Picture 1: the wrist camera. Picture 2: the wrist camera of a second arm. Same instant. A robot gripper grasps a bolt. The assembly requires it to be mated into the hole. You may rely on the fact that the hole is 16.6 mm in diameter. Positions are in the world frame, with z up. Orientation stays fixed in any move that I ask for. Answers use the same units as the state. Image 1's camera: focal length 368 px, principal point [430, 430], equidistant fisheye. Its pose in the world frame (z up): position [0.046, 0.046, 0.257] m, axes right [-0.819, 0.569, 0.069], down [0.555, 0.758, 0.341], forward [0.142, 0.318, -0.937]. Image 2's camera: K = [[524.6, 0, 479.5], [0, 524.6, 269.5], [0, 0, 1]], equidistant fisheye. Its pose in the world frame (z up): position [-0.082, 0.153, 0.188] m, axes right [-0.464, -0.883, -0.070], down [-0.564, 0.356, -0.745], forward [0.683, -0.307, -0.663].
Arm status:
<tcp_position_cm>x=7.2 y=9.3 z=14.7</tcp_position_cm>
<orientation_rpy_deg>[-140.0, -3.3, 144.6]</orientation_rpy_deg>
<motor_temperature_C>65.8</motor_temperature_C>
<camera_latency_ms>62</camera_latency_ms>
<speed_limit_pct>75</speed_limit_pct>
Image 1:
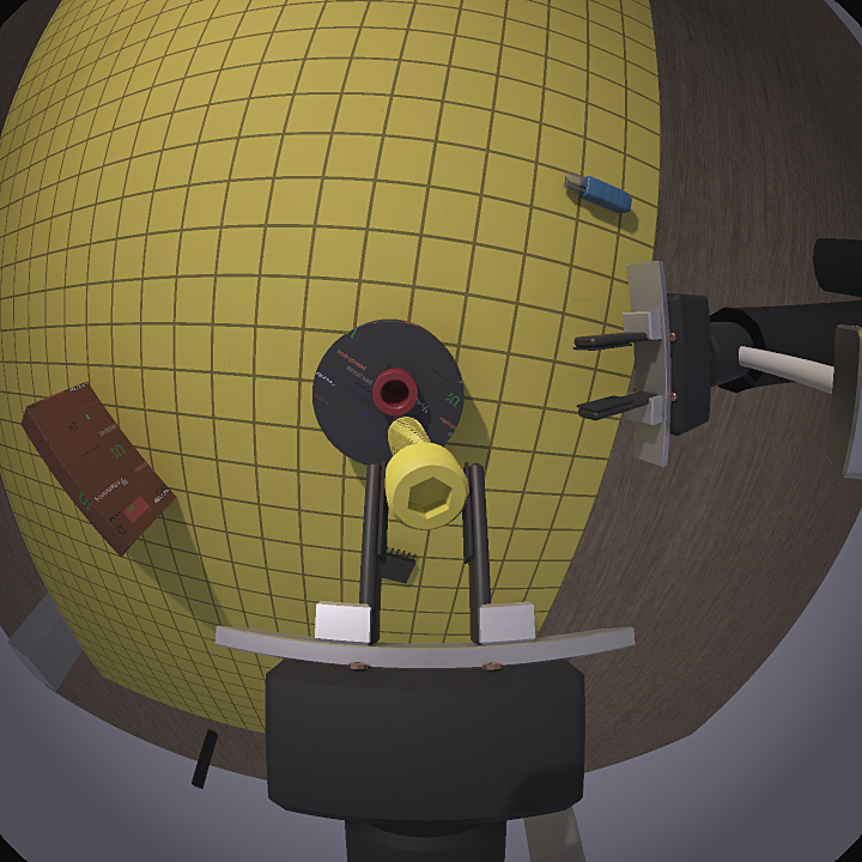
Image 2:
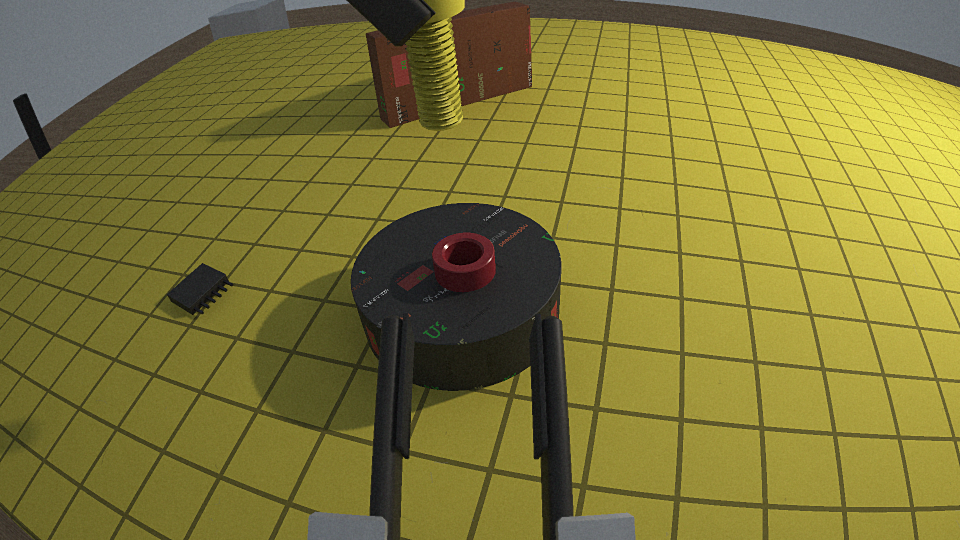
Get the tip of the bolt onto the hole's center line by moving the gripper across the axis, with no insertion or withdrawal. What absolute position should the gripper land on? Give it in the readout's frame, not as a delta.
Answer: x=7.6 y=8.9 z=14.7

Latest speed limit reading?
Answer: 75%

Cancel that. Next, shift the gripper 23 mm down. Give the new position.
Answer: x=7.2 y=9.3 z=12.4
